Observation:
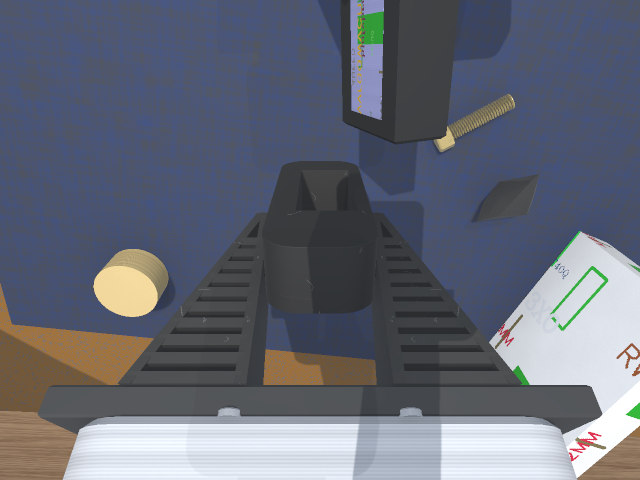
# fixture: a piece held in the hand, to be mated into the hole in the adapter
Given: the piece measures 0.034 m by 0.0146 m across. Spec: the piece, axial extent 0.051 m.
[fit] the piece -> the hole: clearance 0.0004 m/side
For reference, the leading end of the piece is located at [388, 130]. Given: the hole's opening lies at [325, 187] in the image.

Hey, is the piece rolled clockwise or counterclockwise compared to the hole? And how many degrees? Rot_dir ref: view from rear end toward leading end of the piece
19 degrees counterclockwise

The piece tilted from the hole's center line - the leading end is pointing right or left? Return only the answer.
Right

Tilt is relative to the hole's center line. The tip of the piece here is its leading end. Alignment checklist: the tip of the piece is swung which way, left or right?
right

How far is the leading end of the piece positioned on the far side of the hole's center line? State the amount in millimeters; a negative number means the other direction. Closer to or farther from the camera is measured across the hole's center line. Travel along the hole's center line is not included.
8

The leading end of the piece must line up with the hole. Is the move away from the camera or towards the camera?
Towards

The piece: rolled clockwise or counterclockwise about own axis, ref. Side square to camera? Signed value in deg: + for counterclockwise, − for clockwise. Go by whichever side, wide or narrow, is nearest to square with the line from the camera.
28
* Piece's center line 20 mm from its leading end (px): [391, 53]
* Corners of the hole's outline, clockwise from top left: [301, 170], [348, 170], [357, 210], [295, 210]
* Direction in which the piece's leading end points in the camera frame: [0.04, 0.90, 0.44]
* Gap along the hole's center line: 15 mm
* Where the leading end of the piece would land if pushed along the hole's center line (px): [384, 180]
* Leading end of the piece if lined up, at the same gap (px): [326, 135]
